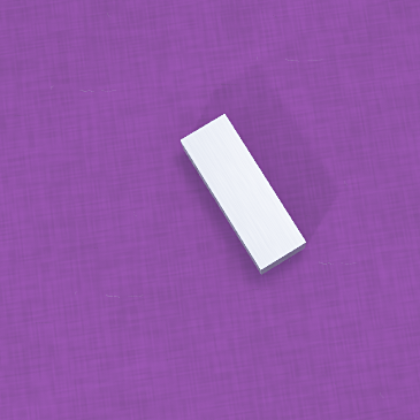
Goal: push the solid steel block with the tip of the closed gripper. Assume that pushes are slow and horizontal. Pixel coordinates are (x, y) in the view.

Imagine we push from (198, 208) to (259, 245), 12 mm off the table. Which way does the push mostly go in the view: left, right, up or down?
right

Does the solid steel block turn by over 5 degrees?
Yes.
